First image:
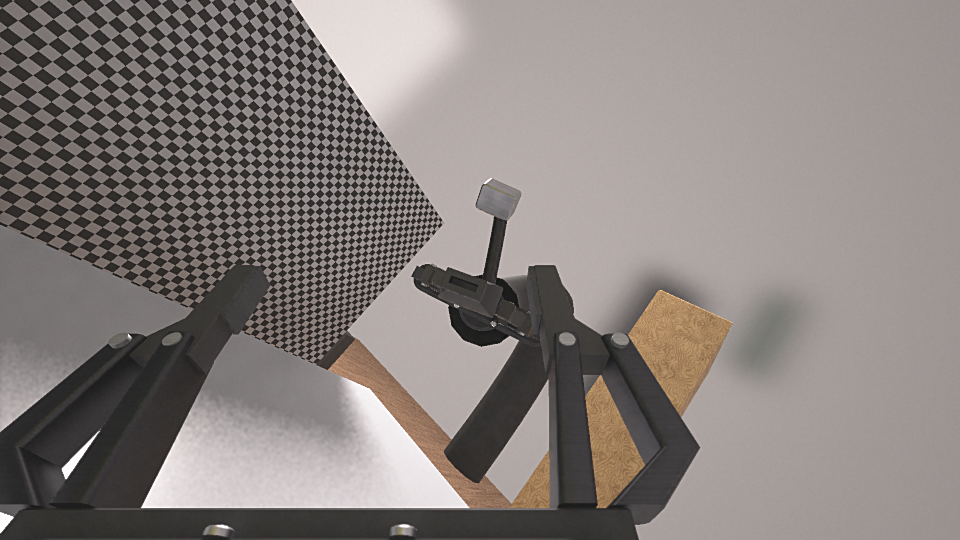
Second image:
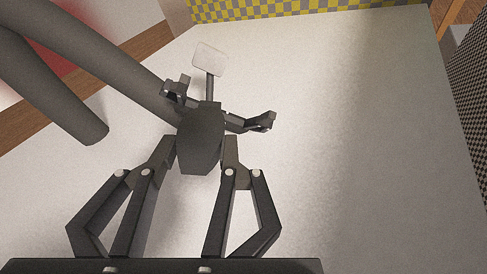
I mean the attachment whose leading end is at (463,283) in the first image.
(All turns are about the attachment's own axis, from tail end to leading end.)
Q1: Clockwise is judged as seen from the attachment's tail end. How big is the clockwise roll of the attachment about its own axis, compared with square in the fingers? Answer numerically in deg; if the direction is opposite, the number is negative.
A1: 6
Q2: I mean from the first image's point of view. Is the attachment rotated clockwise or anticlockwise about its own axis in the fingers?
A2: anticlockwise
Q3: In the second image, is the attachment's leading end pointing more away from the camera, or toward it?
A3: away
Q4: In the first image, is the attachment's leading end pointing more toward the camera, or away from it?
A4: toward
